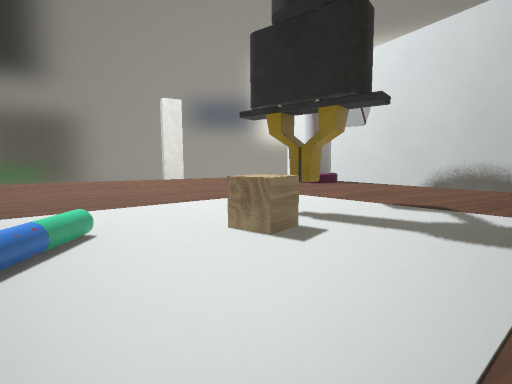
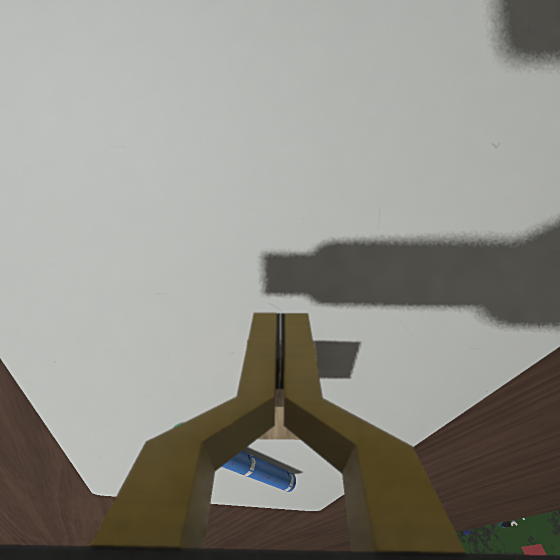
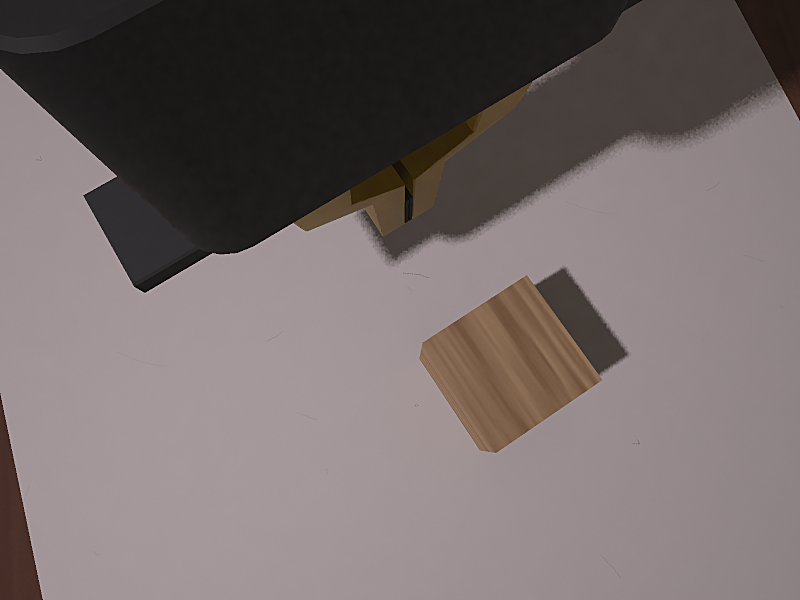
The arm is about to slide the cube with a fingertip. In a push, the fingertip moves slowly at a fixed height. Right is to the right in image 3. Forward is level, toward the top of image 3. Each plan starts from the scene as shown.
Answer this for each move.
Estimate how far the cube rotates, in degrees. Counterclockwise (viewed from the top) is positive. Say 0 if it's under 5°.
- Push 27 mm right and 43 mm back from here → 0
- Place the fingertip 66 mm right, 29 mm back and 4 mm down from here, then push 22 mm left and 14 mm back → 0
